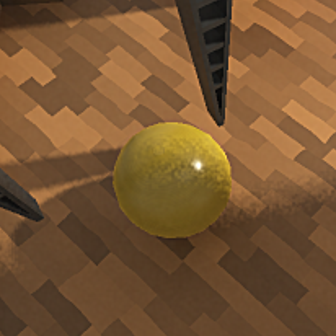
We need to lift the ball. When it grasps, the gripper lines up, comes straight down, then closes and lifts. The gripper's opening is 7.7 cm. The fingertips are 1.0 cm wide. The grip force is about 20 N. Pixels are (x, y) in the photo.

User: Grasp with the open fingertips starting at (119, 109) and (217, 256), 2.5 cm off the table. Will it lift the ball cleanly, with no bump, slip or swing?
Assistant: Yes.
